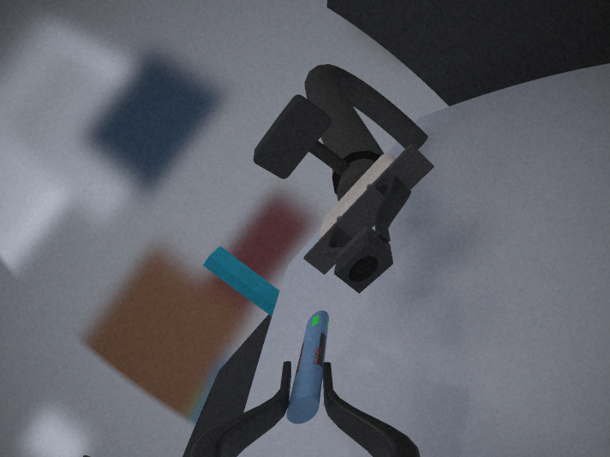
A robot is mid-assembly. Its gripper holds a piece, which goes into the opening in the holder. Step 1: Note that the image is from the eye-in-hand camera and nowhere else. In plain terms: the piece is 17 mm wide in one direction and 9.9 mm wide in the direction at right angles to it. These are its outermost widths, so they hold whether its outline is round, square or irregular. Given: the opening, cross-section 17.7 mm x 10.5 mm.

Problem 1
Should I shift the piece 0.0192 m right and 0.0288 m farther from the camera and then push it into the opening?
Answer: Not yet. That move goes the wrong way. Swing the piece's tail end 2° left and 10° farther from the camera, pivoting on its tip. Twist it 12° clockwise, as seen from its tail end. Shift the piece 0.0192 m right and 0.0288 m closer to the camera. Then push it straight in.

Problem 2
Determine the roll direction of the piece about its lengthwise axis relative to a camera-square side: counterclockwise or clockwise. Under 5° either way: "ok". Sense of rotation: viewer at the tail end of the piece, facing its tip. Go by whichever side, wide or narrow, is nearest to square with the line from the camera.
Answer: Clockwise

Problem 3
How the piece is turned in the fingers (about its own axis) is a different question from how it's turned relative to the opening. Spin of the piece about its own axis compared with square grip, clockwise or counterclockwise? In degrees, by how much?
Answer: Clockwise, 26°

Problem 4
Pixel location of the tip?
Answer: [317, 323]

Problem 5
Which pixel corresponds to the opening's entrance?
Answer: [363, 269]

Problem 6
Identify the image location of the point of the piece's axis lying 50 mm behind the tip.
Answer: [305, 391]

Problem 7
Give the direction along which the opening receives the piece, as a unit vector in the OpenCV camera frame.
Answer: [0.16, -0.53, 0.83]

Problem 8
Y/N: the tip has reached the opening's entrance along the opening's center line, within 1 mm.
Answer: No

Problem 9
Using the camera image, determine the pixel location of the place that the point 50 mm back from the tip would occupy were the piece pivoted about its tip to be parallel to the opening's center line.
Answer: [299, 403]

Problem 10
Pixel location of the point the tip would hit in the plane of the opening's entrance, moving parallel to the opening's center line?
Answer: [320, 309]

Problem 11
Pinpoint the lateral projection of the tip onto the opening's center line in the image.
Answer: [363, 282]
